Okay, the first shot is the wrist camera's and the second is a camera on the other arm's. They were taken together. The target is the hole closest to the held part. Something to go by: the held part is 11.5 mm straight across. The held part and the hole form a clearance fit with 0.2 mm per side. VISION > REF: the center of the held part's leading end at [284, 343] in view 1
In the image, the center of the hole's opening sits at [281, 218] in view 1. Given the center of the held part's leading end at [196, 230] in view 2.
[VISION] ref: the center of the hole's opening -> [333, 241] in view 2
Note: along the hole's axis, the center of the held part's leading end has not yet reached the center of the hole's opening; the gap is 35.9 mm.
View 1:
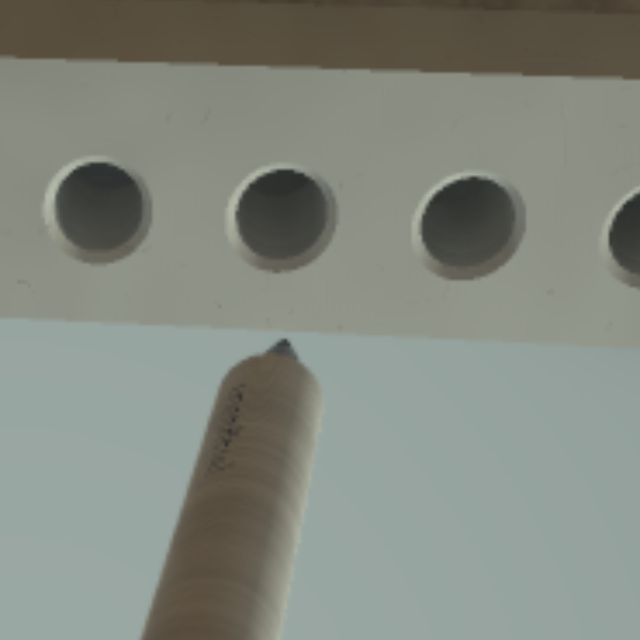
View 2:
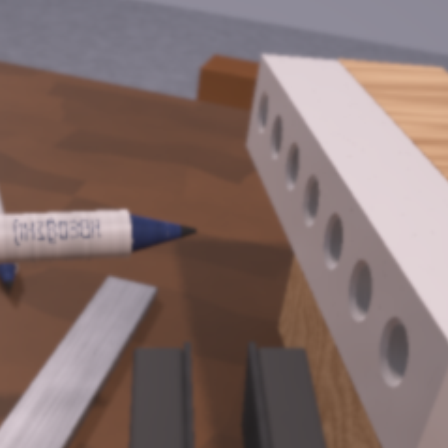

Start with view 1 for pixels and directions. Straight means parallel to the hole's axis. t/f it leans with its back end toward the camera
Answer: true
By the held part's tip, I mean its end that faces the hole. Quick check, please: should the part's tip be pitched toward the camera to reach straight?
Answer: Yes
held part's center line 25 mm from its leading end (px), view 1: [261, 434]
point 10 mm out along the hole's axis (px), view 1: [282, 248]
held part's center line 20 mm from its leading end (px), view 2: [117, 234]
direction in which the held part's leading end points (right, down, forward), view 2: [0.98, -0.07, 0.20]
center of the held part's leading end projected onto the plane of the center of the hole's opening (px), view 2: [333, 237]
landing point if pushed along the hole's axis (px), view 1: [280, 226]
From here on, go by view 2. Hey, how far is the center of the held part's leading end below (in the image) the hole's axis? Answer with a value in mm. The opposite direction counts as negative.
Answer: -1
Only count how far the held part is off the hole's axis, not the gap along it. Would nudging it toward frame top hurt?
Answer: Yes
